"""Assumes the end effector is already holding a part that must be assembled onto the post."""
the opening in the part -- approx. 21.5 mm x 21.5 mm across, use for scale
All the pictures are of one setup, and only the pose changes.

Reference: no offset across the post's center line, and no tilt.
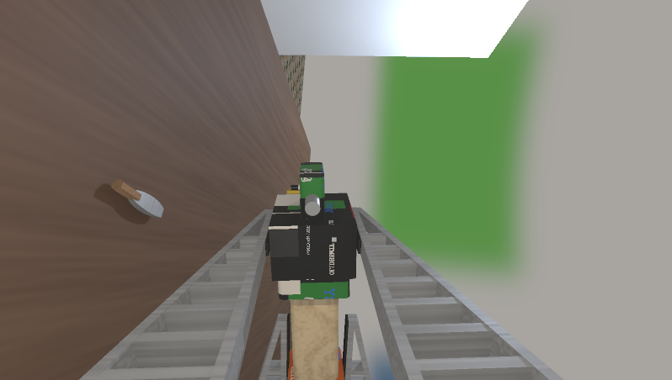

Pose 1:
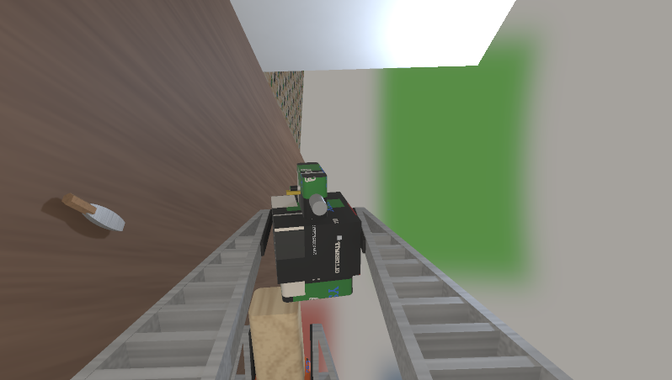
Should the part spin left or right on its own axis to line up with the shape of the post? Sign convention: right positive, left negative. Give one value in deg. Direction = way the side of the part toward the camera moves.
-8
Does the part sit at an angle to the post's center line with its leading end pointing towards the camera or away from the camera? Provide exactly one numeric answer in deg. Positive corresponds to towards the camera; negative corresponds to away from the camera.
-3
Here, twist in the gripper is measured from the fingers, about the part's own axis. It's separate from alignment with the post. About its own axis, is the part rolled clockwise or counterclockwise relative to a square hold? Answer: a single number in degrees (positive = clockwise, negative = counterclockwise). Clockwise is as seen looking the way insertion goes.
-8
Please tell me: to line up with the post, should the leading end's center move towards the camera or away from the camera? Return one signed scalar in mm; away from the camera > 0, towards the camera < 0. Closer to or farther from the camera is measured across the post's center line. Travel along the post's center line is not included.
-1.8
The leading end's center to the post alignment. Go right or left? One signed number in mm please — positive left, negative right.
18.0
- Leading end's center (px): (313, 279)
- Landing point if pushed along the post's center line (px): (314, 293)
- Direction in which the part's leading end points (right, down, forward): [0.01, 0.96, 0.29]
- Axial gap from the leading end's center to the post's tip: 7.2 mm

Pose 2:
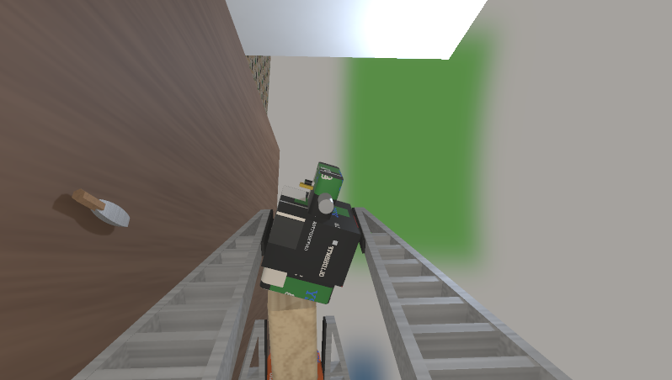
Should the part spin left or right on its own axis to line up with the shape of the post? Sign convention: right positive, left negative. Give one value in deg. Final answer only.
5
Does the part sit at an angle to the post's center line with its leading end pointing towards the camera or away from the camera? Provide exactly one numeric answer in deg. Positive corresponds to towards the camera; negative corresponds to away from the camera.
1
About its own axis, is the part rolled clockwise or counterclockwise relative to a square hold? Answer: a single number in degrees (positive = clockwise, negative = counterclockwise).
0
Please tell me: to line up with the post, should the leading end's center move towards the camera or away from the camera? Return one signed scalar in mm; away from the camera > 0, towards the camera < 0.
-0.1
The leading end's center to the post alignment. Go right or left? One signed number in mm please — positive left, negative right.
2.2
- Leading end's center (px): (295, 277)
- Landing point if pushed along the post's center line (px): (296, 294)
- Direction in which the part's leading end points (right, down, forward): [-0.29, 0.93, 0.23]
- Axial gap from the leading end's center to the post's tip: 8.6 mm

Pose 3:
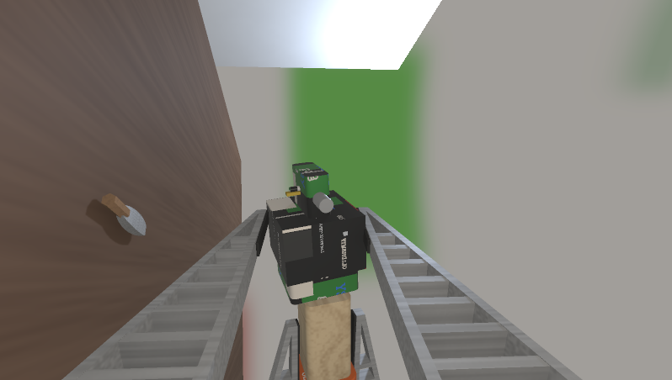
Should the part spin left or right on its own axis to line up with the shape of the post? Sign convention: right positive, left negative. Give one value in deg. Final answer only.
-2
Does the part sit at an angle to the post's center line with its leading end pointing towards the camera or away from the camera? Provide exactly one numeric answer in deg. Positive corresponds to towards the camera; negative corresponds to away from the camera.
-1
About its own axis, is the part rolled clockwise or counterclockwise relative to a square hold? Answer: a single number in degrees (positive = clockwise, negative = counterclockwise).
-17
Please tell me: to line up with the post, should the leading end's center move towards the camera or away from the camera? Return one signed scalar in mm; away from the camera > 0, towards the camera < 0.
0.7
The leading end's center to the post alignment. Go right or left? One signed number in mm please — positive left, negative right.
-3.0
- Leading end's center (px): (316, 279)
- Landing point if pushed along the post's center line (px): (316, 290)
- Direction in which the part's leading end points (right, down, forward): [0.05, 0.96, 0.27]
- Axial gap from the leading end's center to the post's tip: 6.1 mm
